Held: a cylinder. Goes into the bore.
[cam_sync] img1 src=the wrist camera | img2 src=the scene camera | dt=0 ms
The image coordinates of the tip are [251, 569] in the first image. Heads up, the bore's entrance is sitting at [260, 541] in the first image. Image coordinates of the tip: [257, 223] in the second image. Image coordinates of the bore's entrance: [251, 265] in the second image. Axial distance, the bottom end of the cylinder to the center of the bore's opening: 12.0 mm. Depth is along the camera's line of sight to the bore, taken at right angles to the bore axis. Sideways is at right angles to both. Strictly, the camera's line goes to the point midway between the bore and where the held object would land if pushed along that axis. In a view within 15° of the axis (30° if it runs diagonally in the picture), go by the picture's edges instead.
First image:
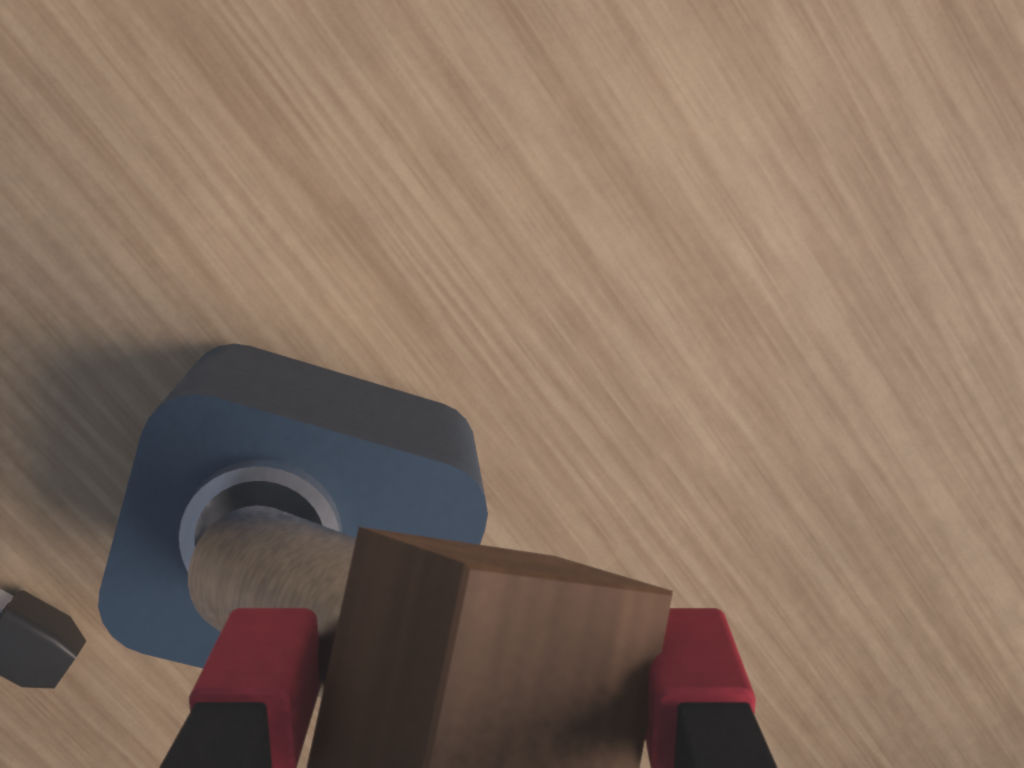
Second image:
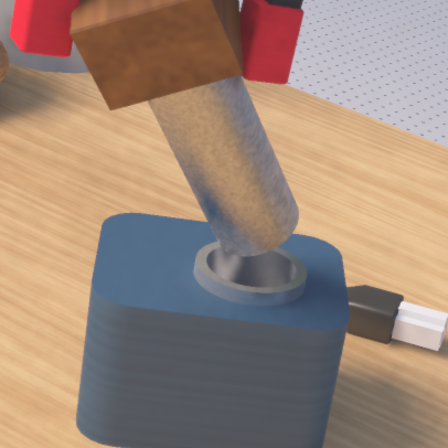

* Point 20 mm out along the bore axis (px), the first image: [242, 591]
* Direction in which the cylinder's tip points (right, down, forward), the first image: [-0.60, -0.05, 0.80]
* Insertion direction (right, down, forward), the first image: [-0.09, -0.26, 0.96]
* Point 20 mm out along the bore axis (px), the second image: [263, 194]
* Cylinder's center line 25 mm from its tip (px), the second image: [224, 153]
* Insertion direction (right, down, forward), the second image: [-0.17, 0.87, 0.46]
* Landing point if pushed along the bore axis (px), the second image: [250, 265]
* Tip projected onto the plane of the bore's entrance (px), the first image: [261, 541]
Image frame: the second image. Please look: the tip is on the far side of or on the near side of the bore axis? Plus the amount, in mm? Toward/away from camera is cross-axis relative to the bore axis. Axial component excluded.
0 mm
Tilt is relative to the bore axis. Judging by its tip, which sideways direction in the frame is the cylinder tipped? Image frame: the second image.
Right
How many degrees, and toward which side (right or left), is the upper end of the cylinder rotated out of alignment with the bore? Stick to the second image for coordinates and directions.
25° to the left
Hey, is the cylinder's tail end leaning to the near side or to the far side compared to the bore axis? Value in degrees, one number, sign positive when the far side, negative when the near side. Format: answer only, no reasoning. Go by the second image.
-23
